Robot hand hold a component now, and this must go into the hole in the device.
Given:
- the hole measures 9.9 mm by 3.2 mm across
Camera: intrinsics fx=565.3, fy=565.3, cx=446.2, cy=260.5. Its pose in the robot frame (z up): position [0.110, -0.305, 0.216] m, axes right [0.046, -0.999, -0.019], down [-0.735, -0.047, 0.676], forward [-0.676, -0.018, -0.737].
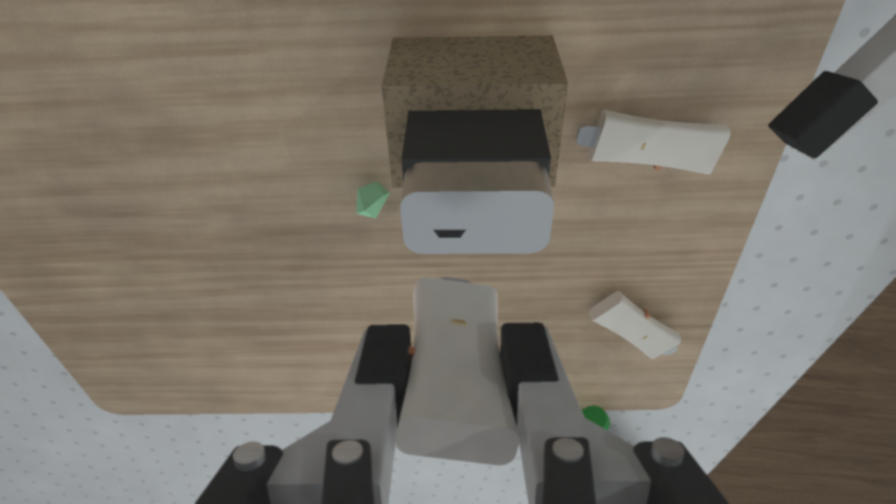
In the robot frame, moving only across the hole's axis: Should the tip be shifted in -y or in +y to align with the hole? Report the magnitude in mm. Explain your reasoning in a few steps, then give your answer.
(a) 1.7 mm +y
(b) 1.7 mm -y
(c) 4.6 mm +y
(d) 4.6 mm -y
Move right ≈ -1.7 mm, along [0.04, -1.00, 0.00]
Move away from the camera ≈ 0.1 mm, along [-1.00, -0.04, 0.00]
y: -1.7 × -1.0 + 0.1 × -0.04 = 1.7 mm
=> a
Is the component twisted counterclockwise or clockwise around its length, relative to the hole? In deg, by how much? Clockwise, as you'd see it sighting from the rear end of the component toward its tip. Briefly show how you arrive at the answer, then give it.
Across its tip, its midline runs from (443, 279) to (466, 282)
Matched to the hole, that would run from (443, 281) to (466, 281)
So it's rolled about 10° clockwise
=> clockwise, 10°
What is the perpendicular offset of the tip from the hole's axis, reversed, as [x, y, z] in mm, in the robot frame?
[-0.1, 1.7, 0.0]
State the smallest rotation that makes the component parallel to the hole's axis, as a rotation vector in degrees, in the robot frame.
[0, -16, 0]
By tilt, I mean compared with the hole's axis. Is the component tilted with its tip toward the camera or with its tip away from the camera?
It's tilted 16° with its tip away from the camera.
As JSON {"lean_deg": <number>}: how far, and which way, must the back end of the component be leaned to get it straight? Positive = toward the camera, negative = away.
{"lean_deg": -16}
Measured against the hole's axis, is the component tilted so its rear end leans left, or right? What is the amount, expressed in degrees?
right, 1°
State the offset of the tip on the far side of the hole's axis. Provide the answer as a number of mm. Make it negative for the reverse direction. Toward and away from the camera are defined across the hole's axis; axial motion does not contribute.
-0.1
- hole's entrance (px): (449, 233)
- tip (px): (455, 281)
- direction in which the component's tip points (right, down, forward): [0.01, -0.44, 0.90]
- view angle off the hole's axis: 40°
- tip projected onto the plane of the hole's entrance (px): (455, 233)
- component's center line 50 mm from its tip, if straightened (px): (453, 454)
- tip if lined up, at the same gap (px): (448, 281)
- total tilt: 16°
